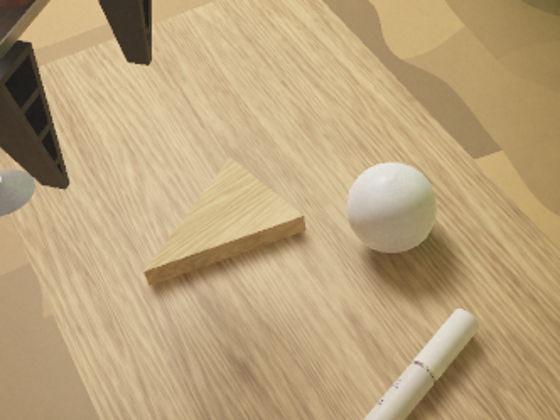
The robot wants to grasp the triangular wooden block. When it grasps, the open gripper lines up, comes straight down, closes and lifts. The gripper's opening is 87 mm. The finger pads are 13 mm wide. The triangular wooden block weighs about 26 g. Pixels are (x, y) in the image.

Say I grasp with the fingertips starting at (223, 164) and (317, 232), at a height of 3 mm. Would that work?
Yes
